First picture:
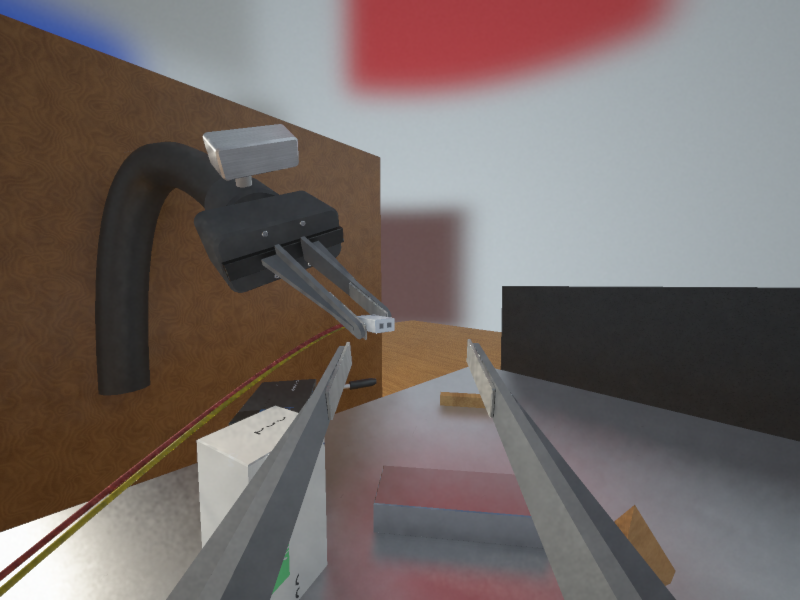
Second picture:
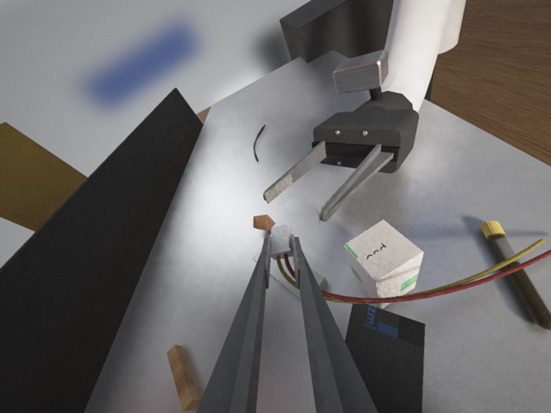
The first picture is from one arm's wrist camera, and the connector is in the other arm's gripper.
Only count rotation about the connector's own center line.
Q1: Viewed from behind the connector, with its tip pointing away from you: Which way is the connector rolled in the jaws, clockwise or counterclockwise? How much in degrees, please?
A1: 21.6 deg counterclockwise
